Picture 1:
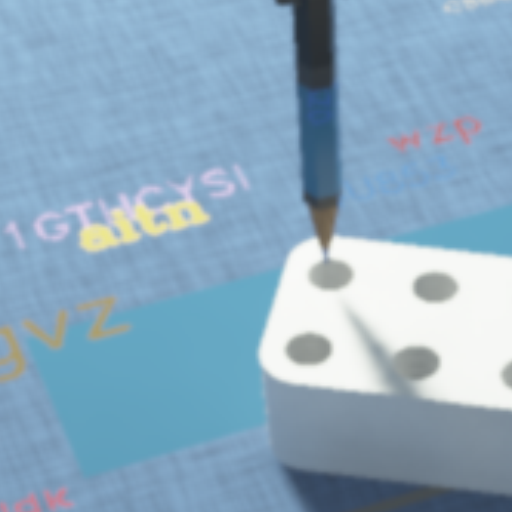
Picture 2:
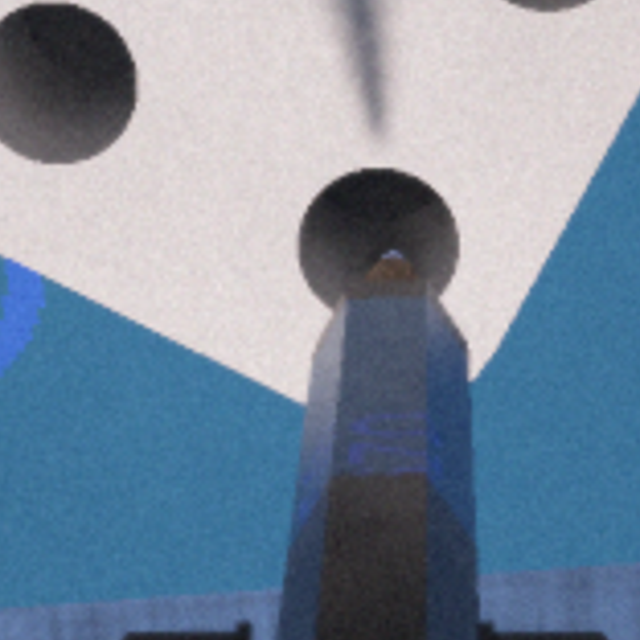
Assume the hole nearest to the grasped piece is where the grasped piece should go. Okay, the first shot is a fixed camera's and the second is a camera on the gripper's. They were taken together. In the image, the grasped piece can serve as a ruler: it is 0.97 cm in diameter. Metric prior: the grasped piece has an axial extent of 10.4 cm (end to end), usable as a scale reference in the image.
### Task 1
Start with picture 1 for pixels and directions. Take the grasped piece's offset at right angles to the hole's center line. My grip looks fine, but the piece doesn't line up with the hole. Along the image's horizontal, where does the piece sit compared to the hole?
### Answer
To the left of it.

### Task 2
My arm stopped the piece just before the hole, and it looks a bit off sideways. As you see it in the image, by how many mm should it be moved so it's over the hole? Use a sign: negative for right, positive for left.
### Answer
-1 mm

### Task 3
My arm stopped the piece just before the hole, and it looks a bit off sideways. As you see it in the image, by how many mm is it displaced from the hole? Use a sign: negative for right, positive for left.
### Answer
+1 mm

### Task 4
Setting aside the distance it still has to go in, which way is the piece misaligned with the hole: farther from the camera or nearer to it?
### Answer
Nearer

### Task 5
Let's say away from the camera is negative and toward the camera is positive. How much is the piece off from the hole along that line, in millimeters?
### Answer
+1 mm

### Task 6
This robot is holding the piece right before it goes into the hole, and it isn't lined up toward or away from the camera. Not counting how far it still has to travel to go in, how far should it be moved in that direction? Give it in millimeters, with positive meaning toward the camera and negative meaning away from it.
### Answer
-1 mm
